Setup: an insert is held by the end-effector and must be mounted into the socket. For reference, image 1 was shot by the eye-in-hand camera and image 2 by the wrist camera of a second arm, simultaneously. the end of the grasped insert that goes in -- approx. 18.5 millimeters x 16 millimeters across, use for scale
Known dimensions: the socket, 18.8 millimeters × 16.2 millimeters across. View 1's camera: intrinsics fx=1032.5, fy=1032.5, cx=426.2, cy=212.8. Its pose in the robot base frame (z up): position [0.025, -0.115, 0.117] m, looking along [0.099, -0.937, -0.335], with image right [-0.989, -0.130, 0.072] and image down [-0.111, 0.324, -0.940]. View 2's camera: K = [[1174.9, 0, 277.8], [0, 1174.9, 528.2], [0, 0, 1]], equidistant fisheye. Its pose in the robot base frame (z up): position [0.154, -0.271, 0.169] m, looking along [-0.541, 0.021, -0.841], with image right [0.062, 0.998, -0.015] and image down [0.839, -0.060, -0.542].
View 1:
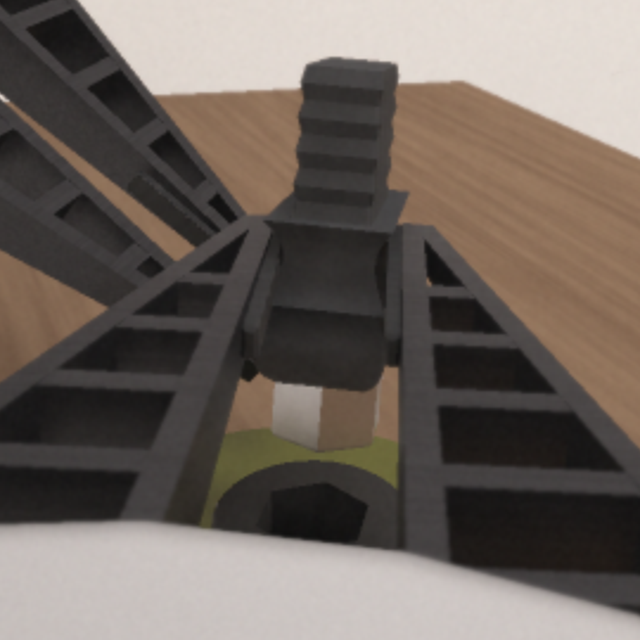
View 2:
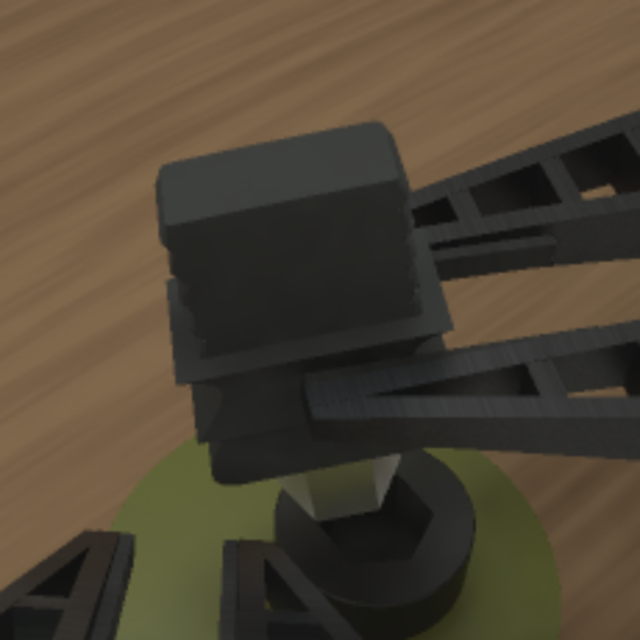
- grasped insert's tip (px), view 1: (325, 430)
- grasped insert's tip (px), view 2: (339, 473)
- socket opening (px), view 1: (313, 515)
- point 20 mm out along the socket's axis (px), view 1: (318, 405)
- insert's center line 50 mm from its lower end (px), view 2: (288, 227)
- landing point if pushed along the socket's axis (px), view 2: (337, 518)
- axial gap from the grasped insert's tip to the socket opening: 12.1 mm
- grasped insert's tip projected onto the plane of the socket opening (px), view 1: (323, 493)
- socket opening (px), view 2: (375, 517)
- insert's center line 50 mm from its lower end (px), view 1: (350, 122)
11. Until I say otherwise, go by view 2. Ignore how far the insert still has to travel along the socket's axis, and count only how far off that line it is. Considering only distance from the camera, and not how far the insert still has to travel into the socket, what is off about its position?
It is too close to the camera
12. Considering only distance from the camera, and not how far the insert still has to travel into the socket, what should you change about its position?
Move it farther from the camera
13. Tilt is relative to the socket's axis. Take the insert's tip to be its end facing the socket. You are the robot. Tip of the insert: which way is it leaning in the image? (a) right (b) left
a
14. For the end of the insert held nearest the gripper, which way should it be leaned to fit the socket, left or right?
right
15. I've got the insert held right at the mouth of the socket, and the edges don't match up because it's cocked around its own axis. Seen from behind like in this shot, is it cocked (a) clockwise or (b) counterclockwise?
b
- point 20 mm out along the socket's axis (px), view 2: (382, 440)
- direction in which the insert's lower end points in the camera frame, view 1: [-0.09, 0.98, 0.20]
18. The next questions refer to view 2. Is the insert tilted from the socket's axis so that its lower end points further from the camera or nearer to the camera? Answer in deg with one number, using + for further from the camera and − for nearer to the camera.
+1
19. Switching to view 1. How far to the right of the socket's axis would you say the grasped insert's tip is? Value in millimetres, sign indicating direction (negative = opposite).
+1.4
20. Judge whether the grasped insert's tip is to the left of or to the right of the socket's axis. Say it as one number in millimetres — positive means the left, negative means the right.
-1.4
